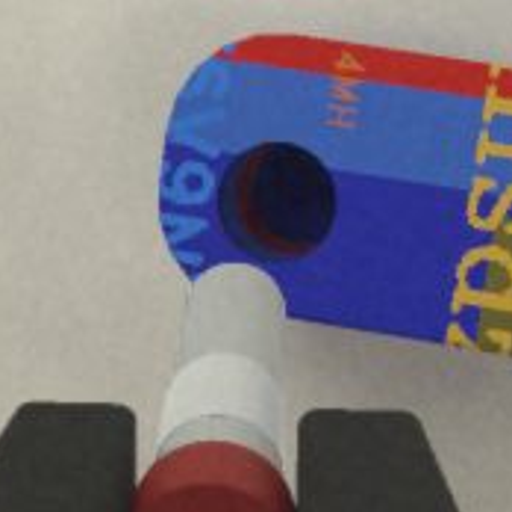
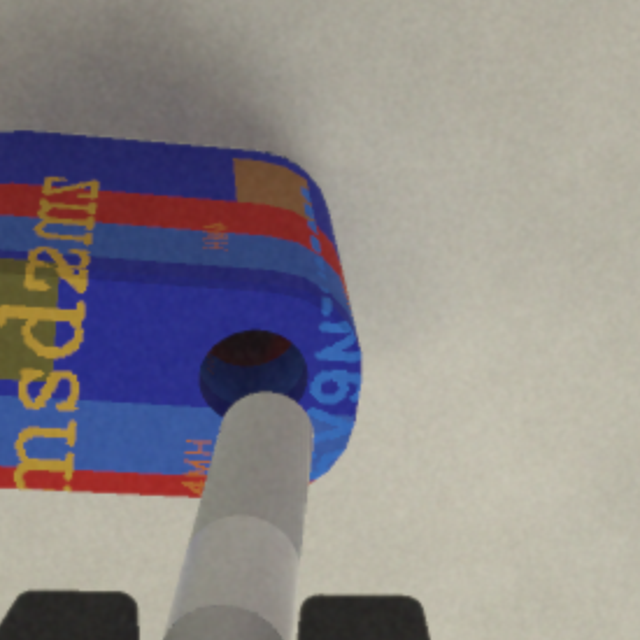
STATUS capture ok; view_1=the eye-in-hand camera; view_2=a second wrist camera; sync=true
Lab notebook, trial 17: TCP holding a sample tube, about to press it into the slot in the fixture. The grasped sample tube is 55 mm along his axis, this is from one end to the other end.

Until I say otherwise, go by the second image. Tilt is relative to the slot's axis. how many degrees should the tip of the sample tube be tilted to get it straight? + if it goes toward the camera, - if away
+10°
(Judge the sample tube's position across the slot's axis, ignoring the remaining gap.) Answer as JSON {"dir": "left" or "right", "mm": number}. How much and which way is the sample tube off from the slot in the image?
{"dir": "right", "mm": 0.9}
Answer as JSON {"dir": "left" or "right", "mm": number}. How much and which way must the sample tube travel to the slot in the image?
{"dir": "left", "mm": 0.9}
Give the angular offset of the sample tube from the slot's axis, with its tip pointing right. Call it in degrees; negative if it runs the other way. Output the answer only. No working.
6
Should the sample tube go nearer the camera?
No
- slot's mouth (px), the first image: x=276, y=202
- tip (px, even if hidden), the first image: x=235, y=308
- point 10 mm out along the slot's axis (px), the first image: x=262, y=208
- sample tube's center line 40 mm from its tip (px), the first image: x=217, y=476
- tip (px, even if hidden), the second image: x=267, y=432
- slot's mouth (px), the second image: x=253, y=377
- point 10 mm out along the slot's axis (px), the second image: x=257, y=426
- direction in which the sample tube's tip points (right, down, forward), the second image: [0.00, -0.24, 0.97]
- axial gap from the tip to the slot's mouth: 23.8 mm
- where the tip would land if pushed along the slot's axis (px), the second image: x=255, y=313
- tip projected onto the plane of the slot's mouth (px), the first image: x=271, y=282
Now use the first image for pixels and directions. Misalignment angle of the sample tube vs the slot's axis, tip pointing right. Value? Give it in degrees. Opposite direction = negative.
-7
